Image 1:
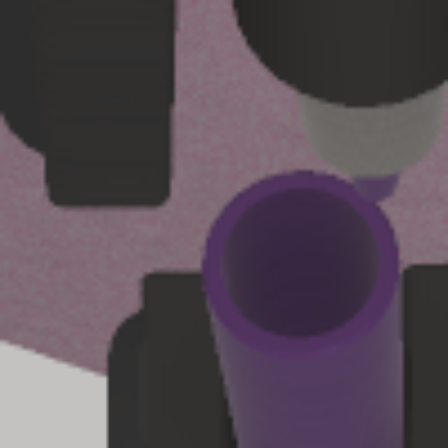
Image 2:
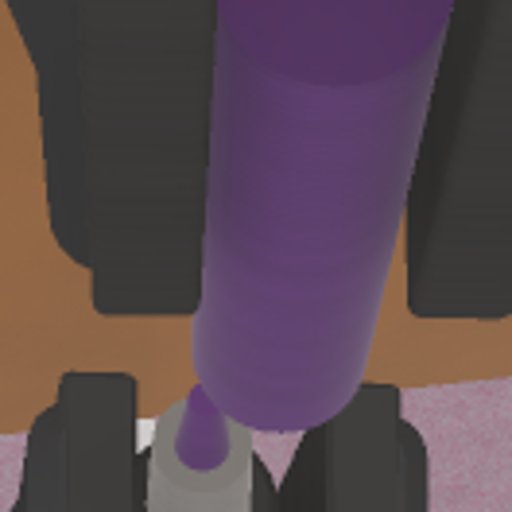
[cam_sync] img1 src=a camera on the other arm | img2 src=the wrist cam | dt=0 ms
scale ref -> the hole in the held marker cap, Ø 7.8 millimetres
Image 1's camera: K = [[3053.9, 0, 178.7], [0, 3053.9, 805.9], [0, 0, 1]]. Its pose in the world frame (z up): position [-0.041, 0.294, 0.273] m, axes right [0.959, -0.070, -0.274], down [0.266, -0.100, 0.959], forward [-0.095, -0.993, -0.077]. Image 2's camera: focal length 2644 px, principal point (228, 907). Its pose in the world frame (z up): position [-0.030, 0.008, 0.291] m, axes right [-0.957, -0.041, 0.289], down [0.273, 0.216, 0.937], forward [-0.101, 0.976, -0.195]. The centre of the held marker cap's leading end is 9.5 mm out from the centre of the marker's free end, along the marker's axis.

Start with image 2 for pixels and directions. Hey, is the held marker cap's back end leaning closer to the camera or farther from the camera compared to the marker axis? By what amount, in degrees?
0 degrees
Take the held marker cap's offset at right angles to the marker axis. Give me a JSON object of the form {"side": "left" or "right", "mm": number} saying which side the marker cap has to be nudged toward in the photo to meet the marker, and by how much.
{"side": "left", "mm": 3.9}
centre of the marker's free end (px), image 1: (375, 180)
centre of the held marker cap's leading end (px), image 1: (300, 262)
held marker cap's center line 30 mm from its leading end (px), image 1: (321, 437)
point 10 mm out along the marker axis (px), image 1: (379, 255)
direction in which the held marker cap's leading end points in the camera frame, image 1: [-0.08, -0.17, -0.98]
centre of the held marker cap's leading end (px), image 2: (279, 350)
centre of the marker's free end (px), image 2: (205, 399)
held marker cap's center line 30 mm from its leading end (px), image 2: (313, 113)
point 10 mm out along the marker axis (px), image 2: (209, 339)
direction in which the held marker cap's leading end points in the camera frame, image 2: [-0.03, 0.15, 0.99]
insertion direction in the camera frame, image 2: [-0.03, 0.15, 0.99]
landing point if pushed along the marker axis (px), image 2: (271, 406)
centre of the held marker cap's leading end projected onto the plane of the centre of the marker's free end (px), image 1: (292, 192)
